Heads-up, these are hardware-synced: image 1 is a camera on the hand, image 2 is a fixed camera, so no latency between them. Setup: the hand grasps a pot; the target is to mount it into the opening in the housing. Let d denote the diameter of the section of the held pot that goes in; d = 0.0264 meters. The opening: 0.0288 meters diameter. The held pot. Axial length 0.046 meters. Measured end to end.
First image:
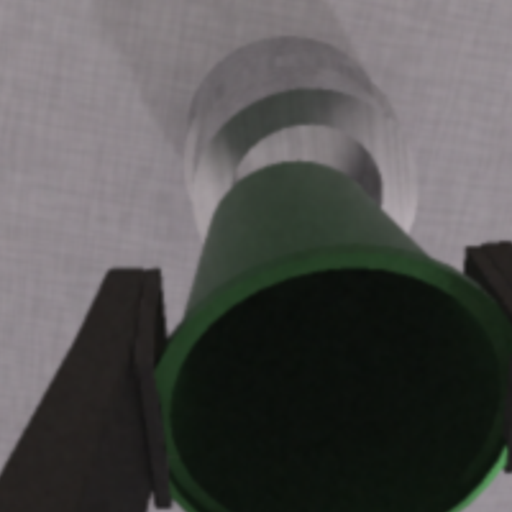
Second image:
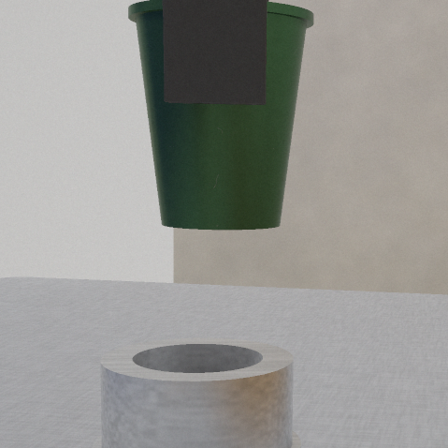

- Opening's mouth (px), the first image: (307, 198)
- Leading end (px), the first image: (294, 242)
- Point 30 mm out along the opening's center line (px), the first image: (330, 270)
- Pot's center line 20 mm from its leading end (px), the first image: (310, 305)
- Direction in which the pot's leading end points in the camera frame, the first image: [-0.12, -0.20, 0.97]
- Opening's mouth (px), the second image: (198, 357)
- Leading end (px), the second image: (221, 224)
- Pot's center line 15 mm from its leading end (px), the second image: (221, 157)
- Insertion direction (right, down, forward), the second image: [-0.02, 0.99, 0.13]
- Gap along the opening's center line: 29 mm
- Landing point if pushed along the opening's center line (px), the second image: (220, 352)
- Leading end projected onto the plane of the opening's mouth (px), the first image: (277, 176)
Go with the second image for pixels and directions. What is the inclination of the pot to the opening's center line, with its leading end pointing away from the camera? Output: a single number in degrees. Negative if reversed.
0
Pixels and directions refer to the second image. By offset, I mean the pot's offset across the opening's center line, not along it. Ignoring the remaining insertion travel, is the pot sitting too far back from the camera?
Yes.
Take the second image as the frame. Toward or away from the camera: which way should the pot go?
Toward the camera
